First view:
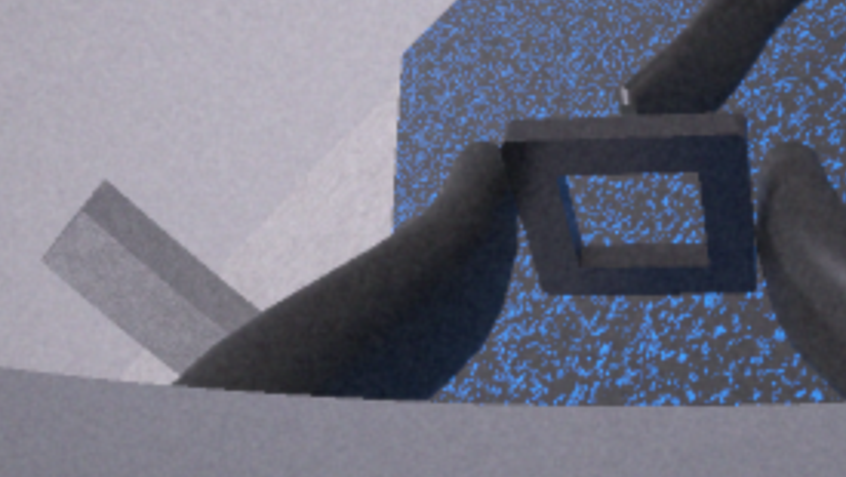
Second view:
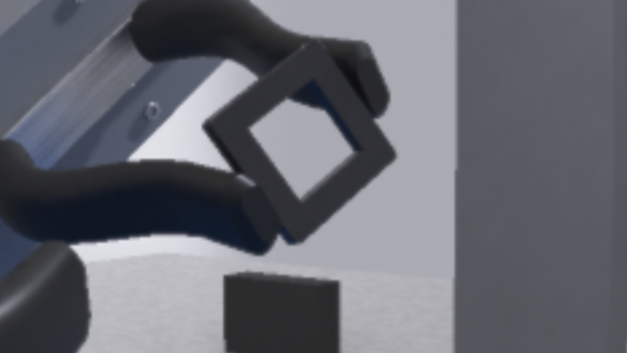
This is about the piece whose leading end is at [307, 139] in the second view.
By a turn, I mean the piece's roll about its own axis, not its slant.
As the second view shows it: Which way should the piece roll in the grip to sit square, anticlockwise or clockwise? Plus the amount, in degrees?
anticlockwise, 7°
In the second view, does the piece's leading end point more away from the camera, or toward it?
toward
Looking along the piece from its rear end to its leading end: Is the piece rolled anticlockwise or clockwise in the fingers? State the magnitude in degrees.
anticlockwise, 7°
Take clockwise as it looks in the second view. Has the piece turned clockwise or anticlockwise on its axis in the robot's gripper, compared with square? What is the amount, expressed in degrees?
clockwise, 7°
